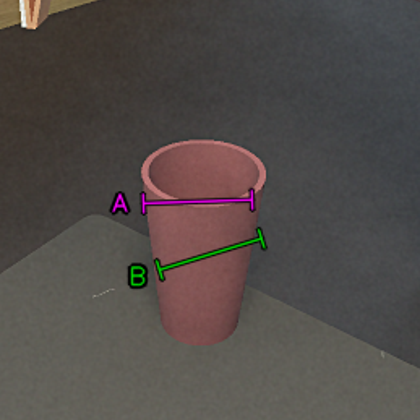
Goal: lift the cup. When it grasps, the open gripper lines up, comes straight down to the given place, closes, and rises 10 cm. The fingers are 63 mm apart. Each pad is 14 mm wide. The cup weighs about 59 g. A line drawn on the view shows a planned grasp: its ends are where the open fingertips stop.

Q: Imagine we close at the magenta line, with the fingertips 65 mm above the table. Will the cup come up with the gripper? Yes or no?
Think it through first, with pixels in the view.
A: Open fingertips: [143, 203] and [252, 199]
Way in: clear.
The fingers overlap it by 38 mm from their tips.
They meet a corner or a slope.
That's too steep for friction to hold.
Answer: No
